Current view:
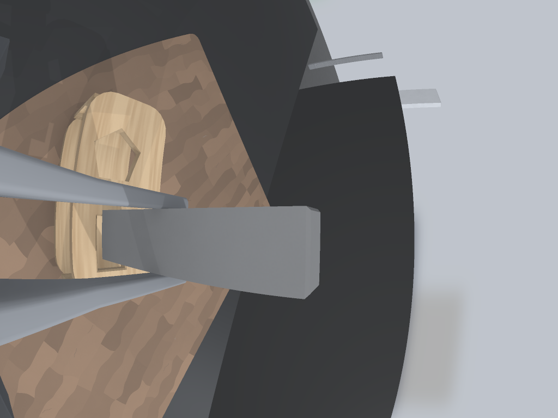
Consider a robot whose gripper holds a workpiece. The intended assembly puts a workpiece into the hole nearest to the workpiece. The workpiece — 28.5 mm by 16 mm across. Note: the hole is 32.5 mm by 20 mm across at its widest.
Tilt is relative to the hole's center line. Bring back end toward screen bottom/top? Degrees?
Toward screen bottom, 2°
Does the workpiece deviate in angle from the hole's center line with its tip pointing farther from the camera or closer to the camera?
Closer
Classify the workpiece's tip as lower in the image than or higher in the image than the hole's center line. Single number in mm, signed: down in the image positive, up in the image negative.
-5.3
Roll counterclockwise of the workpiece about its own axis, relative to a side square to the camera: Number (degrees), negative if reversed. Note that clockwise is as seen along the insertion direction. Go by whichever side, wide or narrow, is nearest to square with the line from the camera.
6
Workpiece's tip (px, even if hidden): (111, 234)
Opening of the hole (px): (111, 243)
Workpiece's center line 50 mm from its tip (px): (163, 240)
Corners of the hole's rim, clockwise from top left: (97, 215), (125, 217), (125, 268), (98, 270)
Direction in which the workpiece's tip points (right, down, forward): [-0.93, 0.01, 0.37]
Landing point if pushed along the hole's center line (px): (111, 234)
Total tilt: 6°
